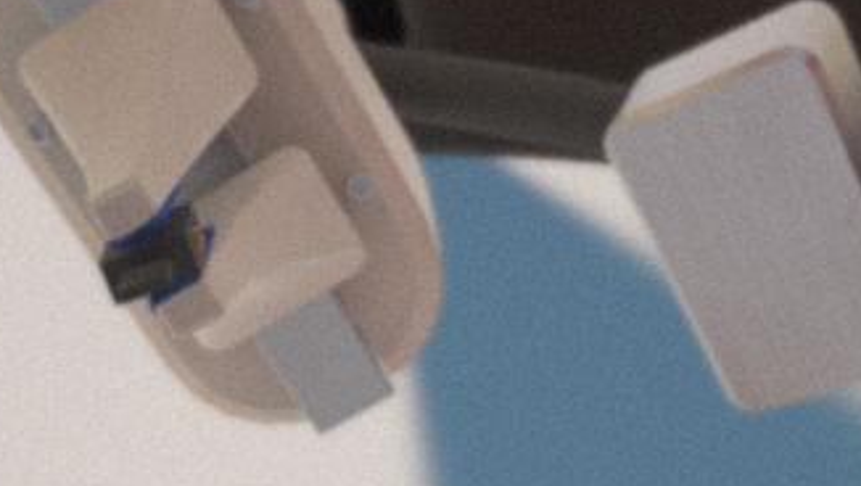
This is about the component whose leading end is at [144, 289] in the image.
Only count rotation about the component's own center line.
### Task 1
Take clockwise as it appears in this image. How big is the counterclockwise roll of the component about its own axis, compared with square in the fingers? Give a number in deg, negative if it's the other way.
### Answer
-11.5

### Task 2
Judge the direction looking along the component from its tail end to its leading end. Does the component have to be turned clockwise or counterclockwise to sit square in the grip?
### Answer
Clockwise

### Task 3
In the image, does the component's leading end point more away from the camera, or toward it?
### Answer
Toward

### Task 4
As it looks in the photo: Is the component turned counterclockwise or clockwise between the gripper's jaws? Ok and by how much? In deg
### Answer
11.5° clockwise
